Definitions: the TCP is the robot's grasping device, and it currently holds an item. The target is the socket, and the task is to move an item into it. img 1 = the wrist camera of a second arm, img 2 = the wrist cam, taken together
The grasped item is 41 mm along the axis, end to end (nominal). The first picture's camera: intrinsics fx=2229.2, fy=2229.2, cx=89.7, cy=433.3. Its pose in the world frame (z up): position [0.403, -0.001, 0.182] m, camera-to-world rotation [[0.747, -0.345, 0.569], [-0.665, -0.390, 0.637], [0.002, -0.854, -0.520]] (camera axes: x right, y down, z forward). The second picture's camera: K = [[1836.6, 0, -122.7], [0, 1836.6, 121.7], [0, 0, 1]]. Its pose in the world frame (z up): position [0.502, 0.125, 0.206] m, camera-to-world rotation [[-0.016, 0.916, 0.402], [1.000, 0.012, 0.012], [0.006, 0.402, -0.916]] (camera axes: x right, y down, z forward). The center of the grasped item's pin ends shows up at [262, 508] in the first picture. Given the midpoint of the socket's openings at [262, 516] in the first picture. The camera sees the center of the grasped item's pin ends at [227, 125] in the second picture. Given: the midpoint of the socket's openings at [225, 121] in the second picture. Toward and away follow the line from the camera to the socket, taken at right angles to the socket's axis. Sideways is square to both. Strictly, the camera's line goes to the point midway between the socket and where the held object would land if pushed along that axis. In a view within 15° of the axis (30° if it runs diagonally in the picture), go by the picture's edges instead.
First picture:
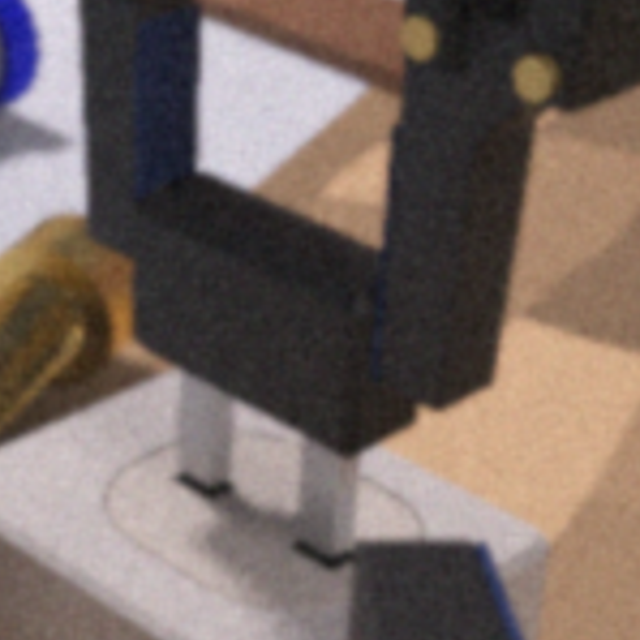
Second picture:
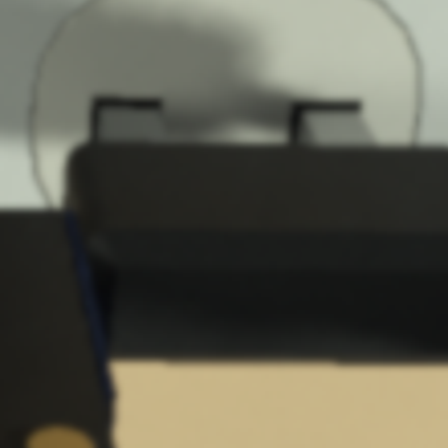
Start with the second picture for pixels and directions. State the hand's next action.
It's lined up and straight, so push it straight in.
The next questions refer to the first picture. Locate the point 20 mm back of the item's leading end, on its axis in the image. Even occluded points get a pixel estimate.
[270, 375]
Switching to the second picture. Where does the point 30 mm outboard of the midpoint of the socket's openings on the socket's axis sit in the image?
[281, 247]
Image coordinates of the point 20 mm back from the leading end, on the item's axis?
[263, 206]
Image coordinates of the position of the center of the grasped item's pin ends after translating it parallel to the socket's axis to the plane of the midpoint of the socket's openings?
[225, 120]
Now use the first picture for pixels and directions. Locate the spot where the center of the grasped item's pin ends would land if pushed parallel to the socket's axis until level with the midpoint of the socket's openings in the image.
[262, 516]
